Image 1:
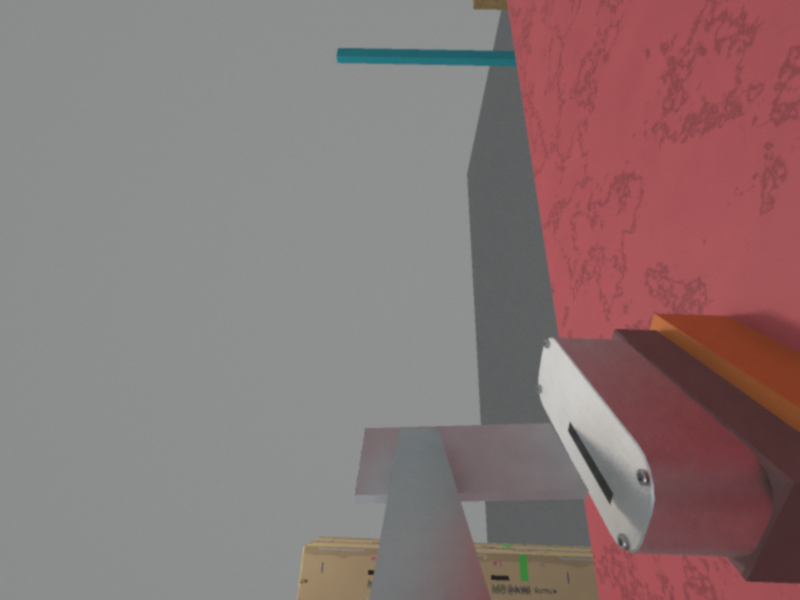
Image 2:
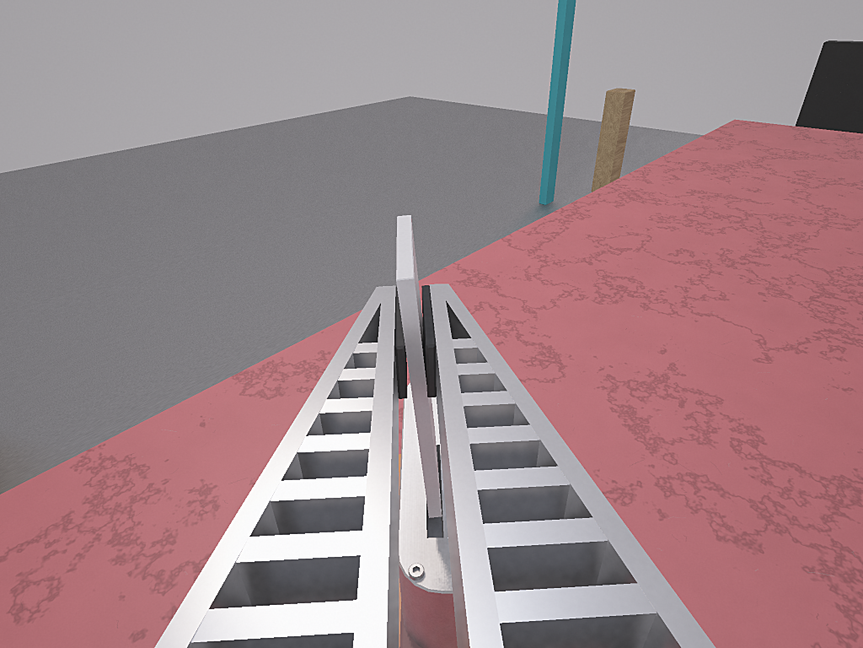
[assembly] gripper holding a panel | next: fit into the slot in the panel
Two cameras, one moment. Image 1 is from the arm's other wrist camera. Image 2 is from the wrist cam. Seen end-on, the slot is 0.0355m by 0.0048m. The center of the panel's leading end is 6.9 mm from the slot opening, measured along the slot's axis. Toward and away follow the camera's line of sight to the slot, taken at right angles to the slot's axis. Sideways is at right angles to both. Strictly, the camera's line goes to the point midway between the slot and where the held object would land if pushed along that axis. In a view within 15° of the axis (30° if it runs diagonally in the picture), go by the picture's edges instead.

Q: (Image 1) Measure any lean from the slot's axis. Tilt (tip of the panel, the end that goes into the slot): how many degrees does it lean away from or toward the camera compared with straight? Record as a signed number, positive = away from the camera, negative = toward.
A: -2.0°

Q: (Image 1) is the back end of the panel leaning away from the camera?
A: yes
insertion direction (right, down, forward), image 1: [1.00, 0.03, -0.02]
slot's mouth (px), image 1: (587, 458)

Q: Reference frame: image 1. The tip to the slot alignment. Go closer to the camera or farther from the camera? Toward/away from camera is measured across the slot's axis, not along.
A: closer

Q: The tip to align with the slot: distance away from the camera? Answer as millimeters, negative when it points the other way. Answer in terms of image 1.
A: -0.9
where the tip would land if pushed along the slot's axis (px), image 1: (586, 457)

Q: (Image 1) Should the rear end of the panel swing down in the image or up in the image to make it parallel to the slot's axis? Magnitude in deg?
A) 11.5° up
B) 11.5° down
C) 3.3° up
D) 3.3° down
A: C

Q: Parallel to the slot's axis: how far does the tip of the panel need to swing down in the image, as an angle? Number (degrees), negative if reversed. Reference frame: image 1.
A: 3.3
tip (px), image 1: (566, 456)
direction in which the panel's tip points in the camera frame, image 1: [1.00, -0.04, -0.03]
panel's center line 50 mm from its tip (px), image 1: (427, 460)
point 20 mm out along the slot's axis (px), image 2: (432, 440)
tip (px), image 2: (432, 469)
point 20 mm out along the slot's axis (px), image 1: (531, 456)
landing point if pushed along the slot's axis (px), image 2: (432, 484)
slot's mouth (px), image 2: (433, 487)

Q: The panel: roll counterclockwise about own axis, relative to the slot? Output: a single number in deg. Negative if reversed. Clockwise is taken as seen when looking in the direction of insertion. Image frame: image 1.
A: 2.0

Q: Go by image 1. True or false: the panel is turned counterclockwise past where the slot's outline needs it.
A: True
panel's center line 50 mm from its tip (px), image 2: (415, 333)

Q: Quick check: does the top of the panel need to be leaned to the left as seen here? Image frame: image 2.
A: No.

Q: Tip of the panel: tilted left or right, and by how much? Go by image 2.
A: Right by 3.8°
